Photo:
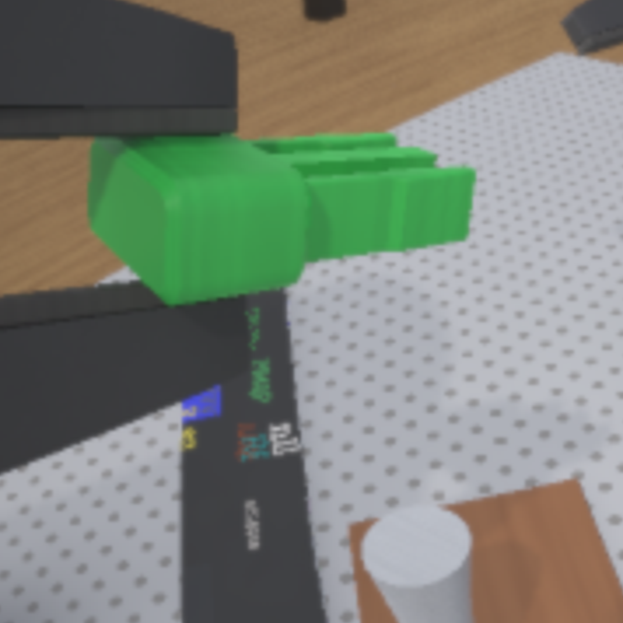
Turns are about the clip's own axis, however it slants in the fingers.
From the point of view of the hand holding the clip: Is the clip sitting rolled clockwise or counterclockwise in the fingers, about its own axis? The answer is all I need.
Clockwise
